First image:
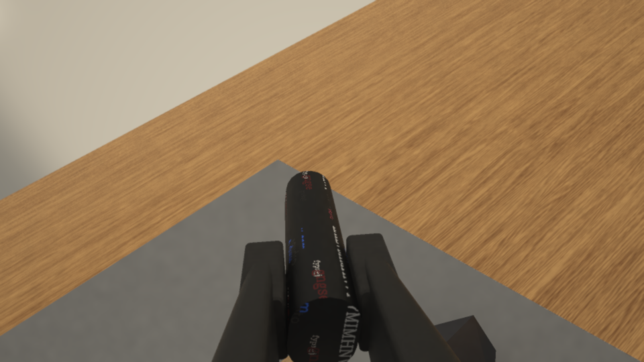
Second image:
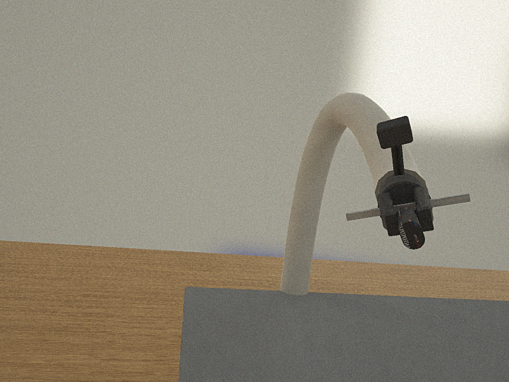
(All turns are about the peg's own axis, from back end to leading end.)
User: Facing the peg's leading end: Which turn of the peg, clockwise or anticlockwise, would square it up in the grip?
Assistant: Clockwise

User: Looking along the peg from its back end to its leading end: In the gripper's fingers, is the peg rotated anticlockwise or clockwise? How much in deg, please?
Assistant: Clockwise, 9 degrees

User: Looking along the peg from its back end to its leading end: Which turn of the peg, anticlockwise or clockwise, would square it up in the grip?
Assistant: Anticlockwise

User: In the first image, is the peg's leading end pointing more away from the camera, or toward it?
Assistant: Away
